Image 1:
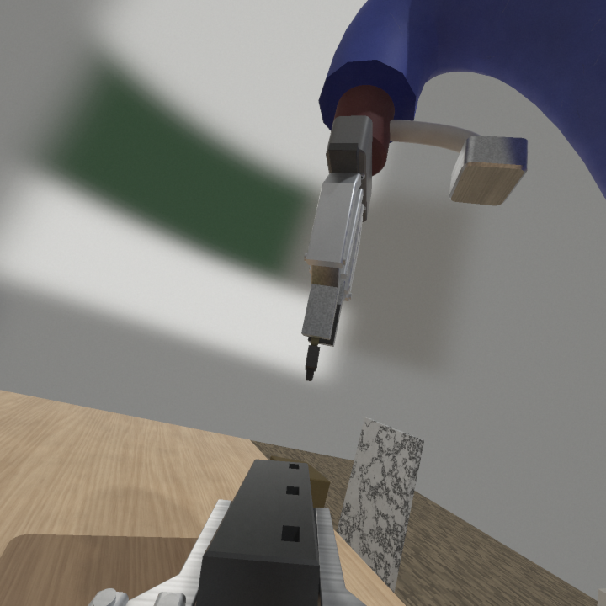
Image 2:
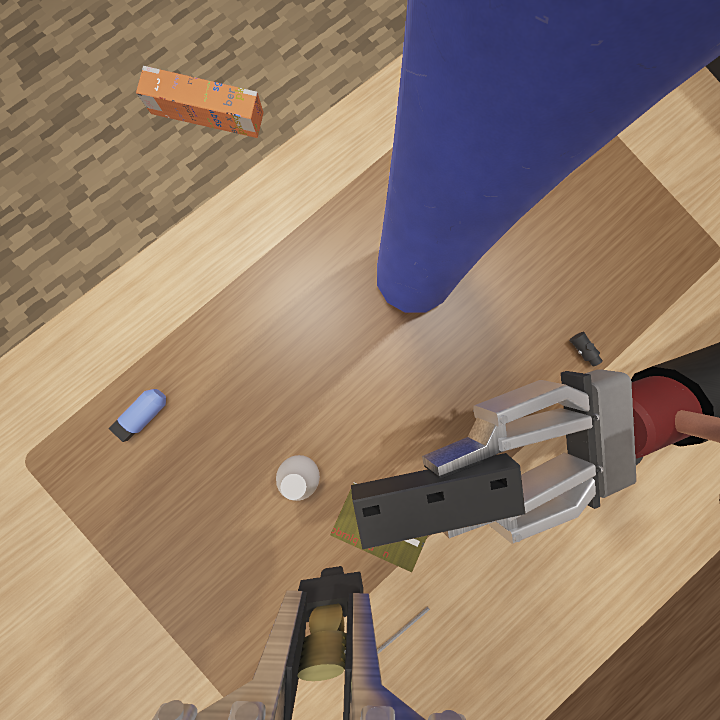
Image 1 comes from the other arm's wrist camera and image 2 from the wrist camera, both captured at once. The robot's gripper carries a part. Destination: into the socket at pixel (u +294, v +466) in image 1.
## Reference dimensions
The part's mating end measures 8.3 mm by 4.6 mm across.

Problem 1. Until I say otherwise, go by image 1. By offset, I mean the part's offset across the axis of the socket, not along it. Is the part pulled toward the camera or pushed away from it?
pushed
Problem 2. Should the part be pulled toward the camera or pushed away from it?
pulled
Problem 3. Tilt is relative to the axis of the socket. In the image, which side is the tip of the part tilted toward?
Left
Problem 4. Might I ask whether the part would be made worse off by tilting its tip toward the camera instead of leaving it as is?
Yes
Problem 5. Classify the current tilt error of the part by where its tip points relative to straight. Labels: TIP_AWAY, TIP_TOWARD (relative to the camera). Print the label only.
TIP_TOWARD
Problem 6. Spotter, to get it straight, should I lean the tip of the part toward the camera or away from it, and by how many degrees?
Away from the camera, 4°
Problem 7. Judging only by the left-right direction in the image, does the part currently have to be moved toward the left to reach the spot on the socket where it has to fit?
Yes
